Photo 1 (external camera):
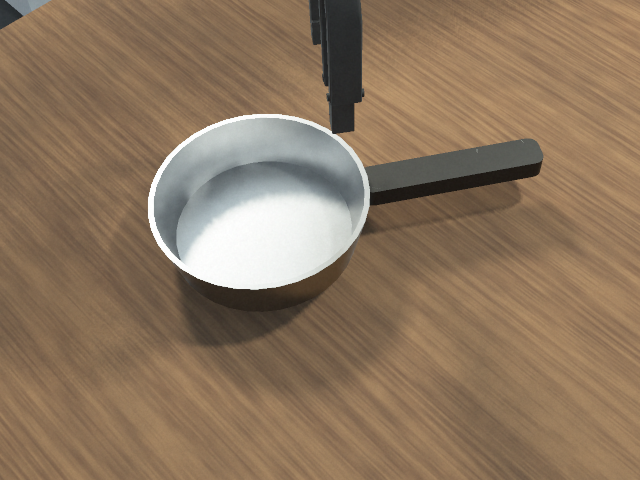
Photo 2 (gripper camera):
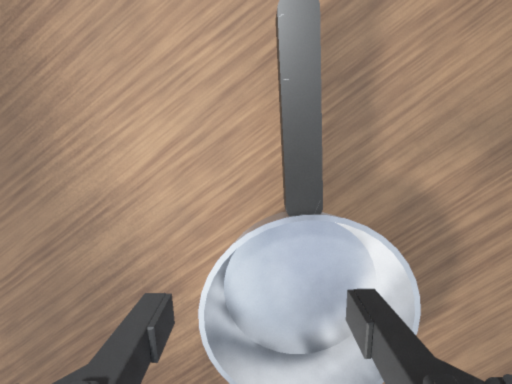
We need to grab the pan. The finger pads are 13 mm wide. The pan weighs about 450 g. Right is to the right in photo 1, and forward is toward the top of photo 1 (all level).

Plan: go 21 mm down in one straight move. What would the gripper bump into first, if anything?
Nothing
